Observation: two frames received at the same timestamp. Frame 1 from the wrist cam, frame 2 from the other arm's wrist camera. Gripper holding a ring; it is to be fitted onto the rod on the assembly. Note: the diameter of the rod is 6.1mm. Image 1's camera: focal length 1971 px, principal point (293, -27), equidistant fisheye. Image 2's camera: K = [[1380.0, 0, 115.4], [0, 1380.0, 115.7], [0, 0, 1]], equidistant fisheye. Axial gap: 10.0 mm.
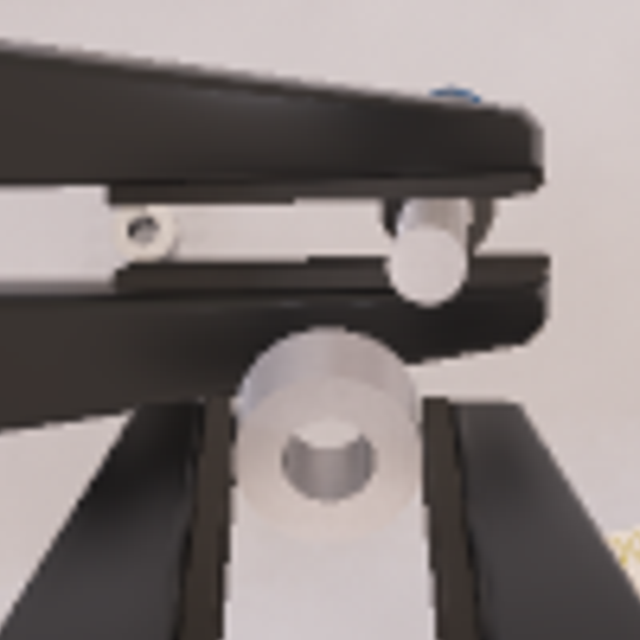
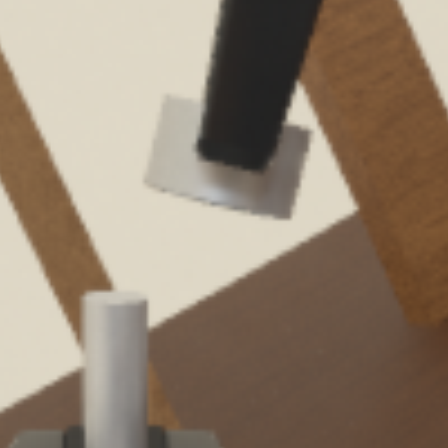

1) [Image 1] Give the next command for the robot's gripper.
Swing the ring's tail end 4.6° left and 13.4° up in the image, pivoting on its leading end. Move the ring 7 mm right and 9 mm up in the image. Then slide it straight on.
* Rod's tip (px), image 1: (427, 265)
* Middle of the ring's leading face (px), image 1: (328, 409)
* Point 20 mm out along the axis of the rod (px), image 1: (418, 314)
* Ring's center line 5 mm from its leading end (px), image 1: (328, 441)
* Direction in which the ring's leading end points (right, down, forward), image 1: [0.01, -0.25, 0.97]
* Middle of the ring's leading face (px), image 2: (216, 202)
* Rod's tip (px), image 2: (115, 296)
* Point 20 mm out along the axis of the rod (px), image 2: (115, 82)
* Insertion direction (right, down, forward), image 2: [0.00, 1.00, 0.08]
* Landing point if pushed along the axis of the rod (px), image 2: (215, 313)
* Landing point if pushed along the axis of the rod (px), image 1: (338, 379)
